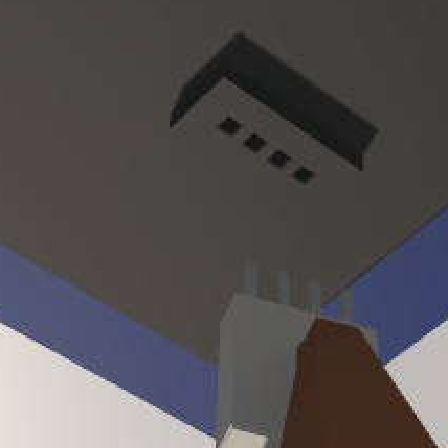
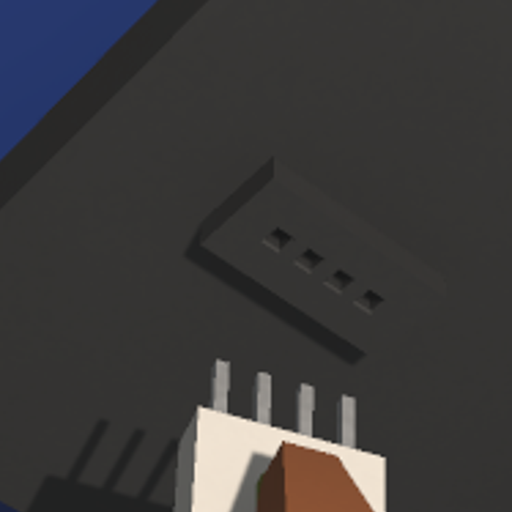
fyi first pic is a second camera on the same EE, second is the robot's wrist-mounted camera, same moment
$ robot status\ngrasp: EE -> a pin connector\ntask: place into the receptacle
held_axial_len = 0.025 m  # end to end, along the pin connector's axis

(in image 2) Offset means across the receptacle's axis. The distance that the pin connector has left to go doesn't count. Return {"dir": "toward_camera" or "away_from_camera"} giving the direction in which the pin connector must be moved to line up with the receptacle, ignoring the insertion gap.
{"dir": "away_from_camera"}
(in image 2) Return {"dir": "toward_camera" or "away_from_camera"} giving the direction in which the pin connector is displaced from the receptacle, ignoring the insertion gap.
{"dir": "toward_camera"}
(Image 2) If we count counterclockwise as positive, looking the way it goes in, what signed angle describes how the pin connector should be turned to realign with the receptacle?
-20°
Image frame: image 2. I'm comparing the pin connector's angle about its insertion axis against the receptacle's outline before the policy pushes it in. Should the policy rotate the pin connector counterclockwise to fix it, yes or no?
No.
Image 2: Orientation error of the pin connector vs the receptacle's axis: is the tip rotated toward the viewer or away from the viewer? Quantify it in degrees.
toward, 2°
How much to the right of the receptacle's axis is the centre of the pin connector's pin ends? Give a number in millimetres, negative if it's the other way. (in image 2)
-3.5
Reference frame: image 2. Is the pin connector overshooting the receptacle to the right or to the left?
left
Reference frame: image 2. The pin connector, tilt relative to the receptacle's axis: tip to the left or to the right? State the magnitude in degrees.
right, 1°
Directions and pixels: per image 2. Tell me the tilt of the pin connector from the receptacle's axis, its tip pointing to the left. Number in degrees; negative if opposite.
-1
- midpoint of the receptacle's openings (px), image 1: (267, 151)
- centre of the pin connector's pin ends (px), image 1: (298, 279)
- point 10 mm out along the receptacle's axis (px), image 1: (265, 212)
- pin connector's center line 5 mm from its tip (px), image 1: (298, 313)
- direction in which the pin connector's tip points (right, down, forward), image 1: [0.00, -0.68, 0.73]
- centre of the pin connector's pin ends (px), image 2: (283, 383)
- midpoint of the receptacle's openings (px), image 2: (324, 271)
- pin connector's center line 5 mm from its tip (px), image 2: (282, 430)
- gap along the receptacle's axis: 17.0 mm
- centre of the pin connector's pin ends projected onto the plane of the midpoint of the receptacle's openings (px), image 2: (283, 243)
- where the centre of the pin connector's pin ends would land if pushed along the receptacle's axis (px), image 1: (299, 173)
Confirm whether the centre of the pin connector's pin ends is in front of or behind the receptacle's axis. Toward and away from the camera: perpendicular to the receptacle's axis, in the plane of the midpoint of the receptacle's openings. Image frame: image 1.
behind
